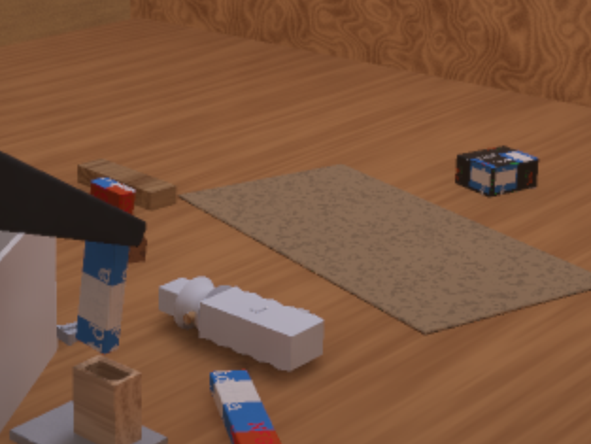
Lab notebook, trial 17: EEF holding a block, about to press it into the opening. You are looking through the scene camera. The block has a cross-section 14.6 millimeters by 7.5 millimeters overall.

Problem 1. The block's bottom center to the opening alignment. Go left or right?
right

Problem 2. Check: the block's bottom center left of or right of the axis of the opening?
left
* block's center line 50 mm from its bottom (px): (111, 208)
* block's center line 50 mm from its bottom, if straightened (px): (95, 205)

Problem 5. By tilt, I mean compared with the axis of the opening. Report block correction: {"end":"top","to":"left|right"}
{"end":"top","to":"left"}

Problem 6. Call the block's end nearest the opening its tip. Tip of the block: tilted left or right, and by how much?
Left by 6°
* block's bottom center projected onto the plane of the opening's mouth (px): (97, 369)
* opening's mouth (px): (106, 369)
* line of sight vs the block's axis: 63°
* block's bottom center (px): (96, 343)

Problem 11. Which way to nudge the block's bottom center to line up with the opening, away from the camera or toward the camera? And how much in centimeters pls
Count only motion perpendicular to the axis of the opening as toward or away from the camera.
away, 0.01 cm

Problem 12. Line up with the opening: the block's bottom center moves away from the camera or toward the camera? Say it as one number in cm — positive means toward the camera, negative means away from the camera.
-0.01
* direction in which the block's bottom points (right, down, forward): [-0.10, 0.95, 0.29]
